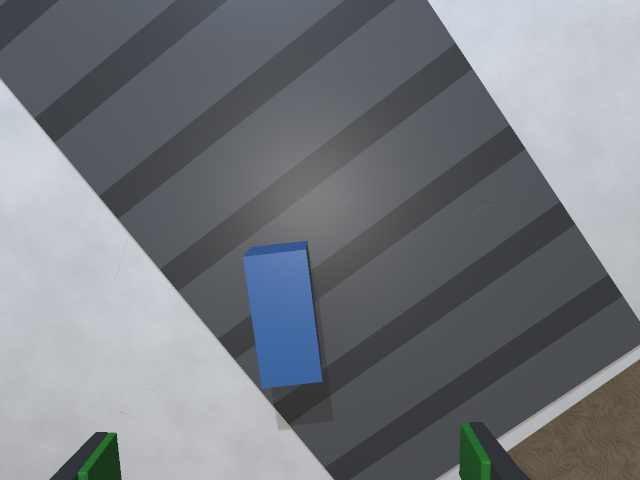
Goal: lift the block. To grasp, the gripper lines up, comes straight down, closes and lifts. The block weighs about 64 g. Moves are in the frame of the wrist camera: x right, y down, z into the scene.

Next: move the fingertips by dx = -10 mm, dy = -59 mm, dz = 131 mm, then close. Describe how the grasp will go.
It's held firmly, and lifts cleanly.

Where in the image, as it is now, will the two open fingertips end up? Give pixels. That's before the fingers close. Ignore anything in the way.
(202, 244) and (370, 240)

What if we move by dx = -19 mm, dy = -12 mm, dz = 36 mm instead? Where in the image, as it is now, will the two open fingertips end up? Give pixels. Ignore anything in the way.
(111, 376) and (377, 369)

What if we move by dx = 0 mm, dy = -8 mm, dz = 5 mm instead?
(127, 422) and (454, 414)

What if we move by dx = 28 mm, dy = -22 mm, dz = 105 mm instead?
(264, 317) and (451, 312)
